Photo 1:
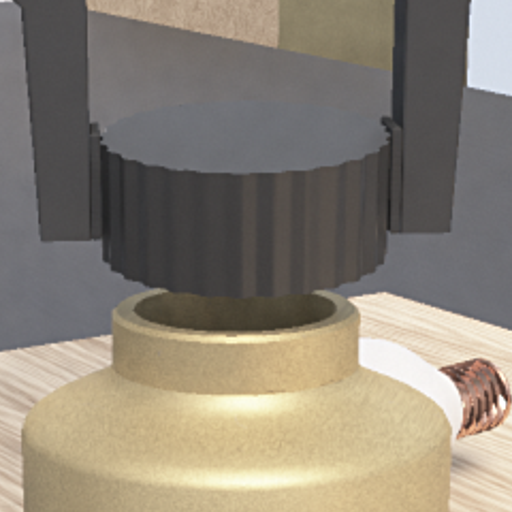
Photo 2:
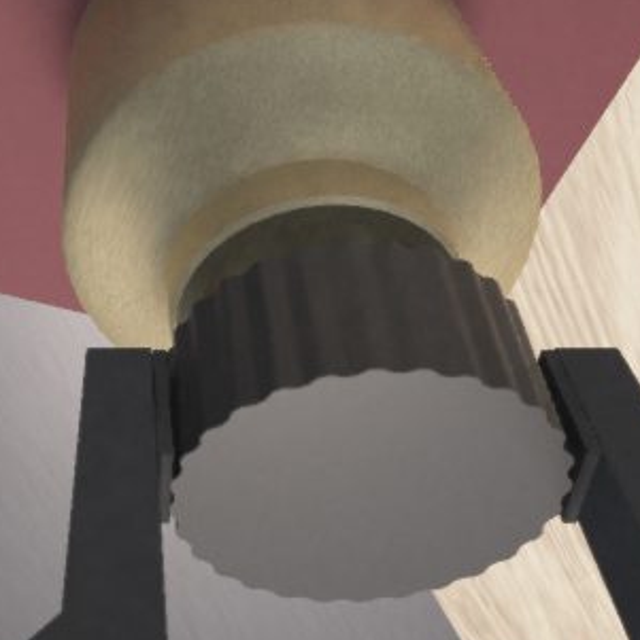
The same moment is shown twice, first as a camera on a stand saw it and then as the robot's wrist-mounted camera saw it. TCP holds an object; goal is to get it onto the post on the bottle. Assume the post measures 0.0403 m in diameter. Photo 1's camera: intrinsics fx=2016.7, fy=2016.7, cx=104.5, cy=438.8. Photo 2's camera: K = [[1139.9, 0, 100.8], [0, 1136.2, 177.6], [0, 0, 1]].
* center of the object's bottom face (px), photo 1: (243, 252)
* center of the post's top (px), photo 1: (235, 307)
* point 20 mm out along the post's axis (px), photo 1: (235, 185)
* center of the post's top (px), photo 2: (319, 321)
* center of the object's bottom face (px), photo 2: (341, 369)
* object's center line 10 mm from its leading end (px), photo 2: (354, 433)
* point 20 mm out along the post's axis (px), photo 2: (346, 431)
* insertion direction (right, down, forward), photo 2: [0.00, -0.56, 0.83]
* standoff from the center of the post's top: 9.2 mm
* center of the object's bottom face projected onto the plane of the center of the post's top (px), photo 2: (329, 321)
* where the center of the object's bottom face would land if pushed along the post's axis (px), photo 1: (243, 307)
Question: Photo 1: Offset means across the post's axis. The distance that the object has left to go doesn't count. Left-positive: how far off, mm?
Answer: -1.3 mm
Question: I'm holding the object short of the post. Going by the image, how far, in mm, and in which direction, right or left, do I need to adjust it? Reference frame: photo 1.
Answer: 1.3 mm, left
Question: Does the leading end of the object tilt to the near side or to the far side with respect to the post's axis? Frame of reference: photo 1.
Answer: far side
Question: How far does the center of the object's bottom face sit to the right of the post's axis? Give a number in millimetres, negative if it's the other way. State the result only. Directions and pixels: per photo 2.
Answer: 1.3
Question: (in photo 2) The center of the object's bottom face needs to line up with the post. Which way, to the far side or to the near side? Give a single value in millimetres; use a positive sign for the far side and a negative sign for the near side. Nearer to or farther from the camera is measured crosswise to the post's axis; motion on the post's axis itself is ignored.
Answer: -0.5
